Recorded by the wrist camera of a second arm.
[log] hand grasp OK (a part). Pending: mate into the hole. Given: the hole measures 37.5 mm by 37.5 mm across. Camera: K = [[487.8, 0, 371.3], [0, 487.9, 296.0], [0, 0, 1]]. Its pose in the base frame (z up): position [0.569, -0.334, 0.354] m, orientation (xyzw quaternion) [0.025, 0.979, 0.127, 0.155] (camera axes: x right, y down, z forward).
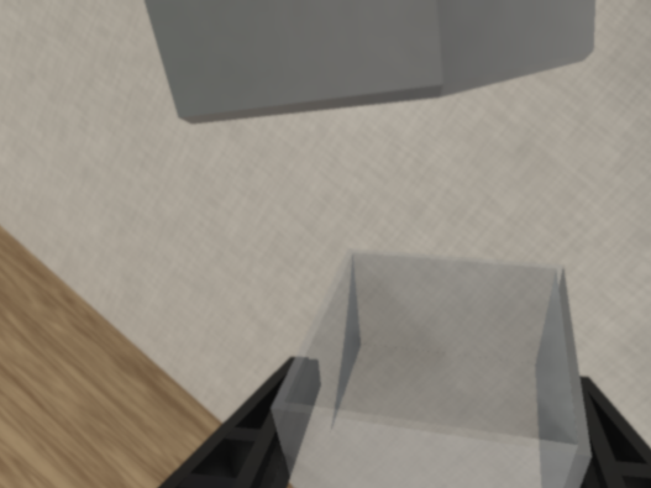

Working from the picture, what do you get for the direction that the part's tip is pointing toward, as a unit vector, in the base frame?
[0.00, 0.98, -0.19]
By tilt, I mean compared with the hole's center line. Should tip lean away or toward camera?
away
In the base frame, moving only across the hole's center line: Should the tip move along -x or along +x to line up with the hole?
-x
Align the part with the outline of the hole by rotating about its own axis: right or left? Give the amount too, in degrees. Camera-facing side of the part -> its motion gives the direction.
24° right
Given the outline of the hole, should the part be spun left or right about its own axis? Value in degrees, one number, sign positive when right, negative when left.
24
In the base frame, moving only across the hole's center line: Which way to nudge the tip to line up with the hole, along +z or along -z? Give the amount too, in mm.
1.6 mm +z
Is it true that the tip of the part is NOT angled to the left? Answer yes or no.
yes
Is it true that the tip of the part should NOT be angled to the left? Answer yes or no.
no
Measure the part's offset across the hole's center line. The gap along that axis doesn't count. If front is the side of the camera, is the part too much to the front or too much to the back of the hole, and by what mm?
Too much to the back, 3.3 mm.
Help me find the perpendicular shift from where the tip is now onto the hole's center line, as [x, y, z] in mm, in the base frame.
[-7.0, 1.8, 1.6]
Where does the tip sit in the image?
[391, 92]
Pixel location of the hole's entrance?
[438, 325]
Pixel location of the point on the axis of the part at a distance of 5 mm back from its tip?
[385, 45]
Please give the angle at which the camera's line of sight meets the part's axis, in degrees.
88
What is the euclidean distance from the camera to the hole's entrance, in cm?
7.7 cm
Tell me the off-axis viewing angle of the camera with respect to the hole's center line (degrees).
49
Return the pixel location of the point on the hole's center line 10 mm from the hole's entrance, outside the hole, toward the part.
[440, 273]
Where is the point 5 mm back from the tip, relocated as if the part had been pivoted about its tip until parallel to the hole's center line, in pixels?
[390, 46]
